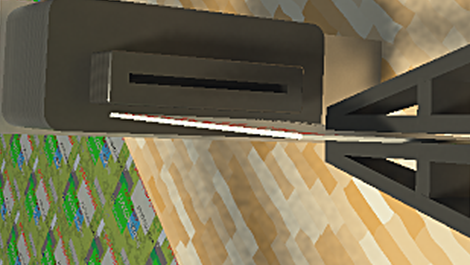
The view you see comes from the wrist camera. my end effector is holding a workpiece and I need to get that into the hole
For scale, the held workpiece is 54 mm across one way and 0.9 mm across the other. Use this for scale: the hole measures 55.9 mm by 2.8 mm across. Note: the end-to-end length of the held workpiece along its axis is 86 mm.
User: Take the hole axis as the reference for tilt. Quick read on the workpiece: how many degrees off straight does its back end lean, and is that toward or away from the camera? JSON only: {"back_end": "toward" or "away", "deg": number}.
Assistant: {"back_end": "toward", "deg": 2.5}
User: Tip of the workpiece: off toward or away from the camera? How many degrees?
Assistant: Away, 2.5°
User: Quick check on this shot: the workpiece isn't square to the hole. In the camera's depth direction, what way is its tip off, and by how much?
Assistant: Away from the camera, 2.5°
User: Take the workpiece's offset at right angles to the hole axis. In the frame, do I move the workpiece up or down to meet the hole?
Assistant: up
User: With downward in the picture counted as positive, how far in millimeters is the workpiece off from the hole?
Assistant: +10.1 mm
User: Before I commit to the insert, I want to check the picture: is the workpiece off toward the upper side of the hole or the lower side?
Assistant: It's off toward the lower side in the picture.
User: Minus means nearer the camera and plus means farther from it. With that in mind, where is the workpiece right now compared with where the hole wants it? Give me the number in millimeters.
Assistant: -13.2 mm
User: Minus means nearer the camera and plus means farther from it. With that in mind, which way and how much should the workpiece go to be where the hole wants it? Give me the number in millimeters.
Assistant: +13.2 mm
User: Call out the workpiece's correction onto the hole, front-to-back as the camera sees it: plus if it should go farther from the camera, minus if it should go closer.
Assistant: +13.2 mm
